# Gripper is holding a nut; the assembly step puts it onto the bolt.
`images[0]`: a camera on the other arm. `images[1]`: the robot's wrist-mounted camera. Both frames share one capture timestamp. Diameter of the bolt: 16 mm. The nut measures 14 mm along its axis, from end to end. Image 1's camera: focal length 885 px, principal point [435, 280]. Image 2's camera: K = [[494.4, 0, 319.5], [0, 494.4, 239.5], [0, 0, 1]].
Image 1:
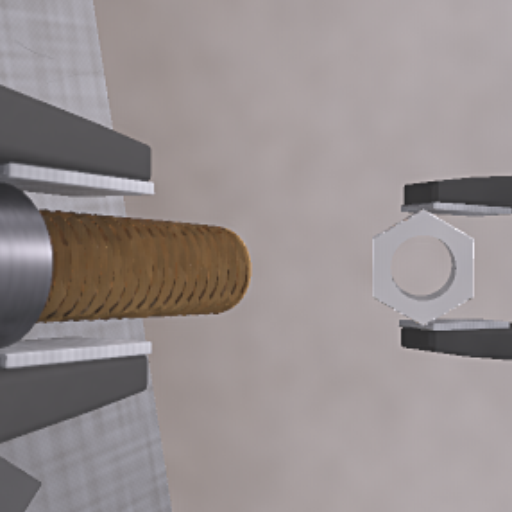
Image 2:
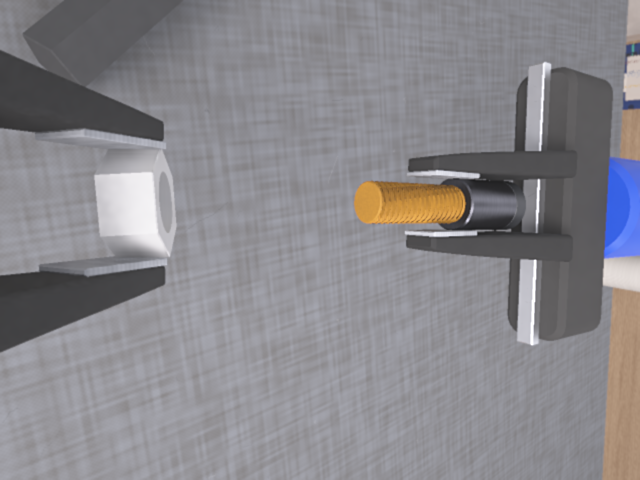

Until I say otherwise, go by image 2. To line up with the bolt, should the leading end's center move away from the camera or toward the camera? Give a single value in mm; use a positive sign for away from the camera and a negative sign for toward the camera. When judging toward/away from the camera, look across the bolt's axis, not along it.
5.0

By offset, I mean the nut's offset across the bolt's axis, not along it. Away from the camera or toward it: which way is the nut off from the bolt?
toward

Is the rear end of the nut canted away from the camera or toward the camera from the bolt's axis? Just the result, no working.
away

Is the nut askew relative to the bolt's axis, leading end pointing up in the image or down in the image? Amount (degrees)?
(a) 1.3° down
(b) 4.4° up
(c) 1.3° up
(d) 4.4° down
b

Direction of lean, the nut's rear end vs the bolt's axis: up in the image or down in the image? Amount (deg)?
4.4° down
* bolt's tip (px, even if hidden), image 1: [217, 269]
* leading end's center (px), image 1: [423, 268]
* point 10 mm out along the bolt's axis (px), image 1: [251, 270]
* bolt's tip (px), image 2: [366, 202]
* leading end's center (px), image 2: [165, 202]
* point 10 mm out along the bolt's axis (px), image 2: [344, 201]
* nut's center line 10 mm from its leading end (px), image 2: [127, 204]
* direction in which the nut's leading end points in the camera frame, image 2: [0.99, -0.06, 0.10]
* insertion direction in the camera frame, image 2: [0.82, -0.02, 0.57]
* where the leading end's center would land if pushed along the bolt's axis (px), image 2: [375, 206]
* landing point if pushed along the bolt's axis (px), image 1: [240, 262]
